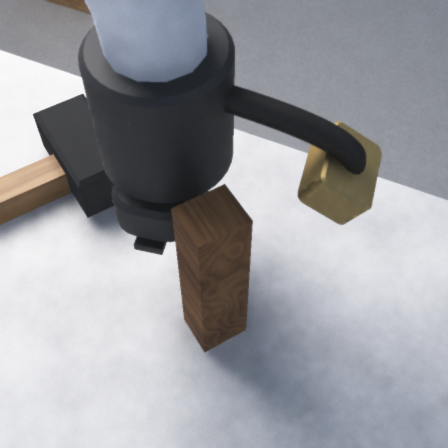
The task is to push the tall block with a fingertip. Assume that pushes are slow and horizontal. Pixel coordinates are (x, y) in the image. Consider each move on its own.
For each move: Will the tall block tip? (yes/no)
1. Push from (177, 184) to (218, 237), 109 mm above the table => yes
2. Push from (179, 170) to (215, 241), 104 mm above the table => yes
